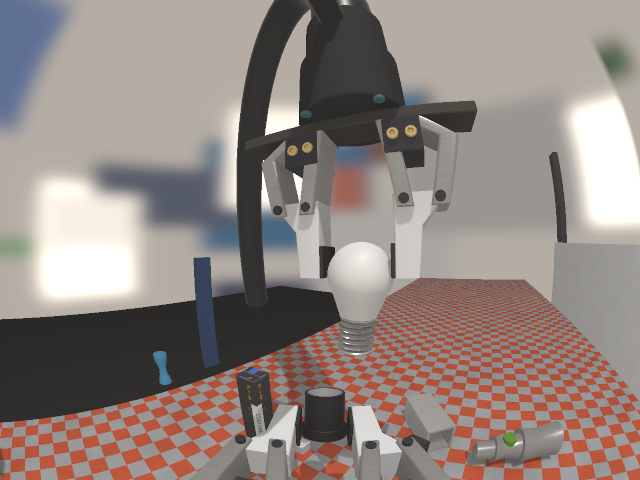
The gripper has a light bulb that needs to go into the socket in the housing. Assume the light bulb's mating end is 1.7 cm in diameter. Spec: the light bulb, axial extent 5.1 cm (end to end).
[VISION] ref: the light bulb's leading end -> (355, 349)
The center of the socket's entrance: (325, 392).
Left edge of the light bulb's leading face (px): (339, 348)
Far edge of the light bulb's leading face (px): (354, 343)
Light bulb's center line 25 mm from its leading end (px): (359, 299)
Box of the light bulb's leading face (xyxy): [339, 343, 371, 355]
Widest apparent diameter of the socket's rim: 35 px
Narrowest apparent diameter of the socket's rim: 8 px
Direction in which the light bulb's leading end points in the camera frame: [-0.05, 1.00, -0.03]
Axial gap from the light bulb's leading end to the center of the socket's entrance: 23 mm
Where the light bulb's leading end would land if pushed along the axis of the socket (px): (354, 394)

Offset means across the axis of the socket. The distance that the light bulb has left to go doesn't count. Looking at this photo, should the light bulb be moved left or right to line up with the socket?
It should be moved left.

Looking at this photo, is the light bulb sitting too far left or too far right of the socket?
It's sitting too far right.

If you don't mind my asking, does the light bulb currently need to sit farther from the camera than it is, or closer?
farther

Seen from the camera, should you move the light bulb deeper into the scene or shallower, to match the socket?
Deeper

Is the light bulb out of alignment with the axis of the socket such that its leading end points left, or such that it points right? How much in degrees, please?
3° left

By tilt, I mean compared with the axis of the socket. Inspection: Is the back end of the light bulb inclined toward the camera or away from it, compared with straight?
The back end is inclined 18° toward the camera.

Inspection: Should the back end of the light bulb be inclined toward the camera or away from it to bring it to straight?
The back end should be inclined 18° away from the camera.
